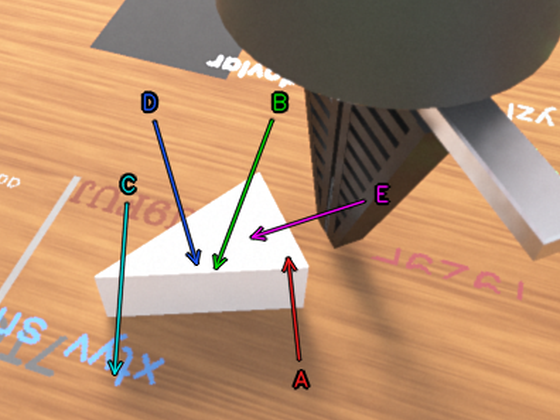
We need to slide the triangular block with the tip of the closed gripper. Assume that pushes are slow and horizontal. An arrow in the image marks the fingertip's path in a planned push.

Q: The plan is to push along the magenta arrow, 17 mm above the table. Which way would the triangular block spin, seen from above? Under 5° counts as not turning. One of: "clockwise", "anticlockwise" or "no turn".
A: no turn
